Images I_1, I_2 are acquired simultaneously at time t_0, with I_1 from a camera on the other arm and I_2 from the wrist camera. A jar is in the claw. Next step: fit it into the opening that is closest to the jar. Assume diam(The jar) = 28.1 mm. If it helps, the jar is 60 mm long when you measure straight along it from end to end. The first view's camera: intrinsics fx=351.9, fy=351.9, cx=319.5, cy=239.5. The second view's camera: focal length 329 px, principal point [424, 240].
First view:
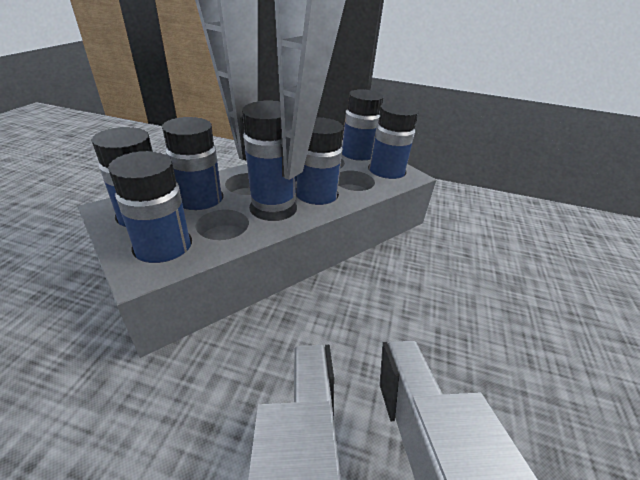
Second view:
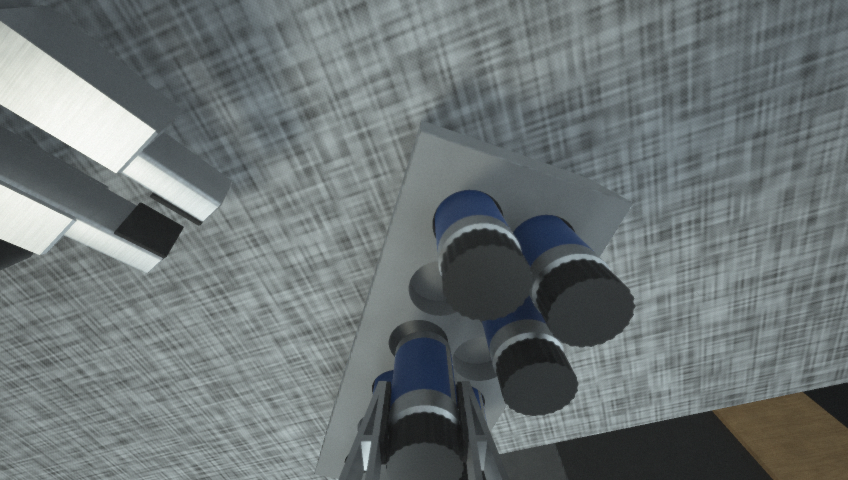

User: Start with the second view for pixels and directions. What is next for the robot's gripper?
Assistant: Tilt the jar's tail end 3° farther from the camera, pivoting on its leading end. Shift the jar 3 mm left and 3 mm closer to the camera. Then push it straight in.
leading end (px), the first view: [273, 201]
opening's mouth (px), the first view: [273, 207]
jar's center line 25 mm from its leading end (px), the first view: [271, 167]
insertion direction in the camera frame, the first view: [-0.07, 0.78, 0.62]
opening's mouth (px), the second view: [418, 343]
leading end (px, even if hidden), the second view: [423, 351]
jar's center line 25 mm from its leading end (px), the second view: [423, 389]
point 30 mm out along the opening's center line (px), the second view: [417, 393]
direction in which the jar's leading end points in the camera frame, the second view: [-0.01, -0.37, 0.93]
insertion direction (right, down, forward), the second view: [0.00, -0.42, 0.91]
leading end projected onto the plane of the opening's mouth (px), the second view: [423, 348]
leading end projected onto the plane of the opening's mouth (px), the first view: [273, 203]
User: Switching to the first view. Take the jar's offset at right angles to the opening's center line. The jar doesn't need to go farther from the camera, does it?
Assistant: No, it doesn't.
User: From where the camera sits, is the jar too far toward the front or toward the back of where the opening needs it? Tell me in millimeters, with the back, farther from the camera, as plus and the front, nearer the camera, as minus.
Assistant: +4 mm
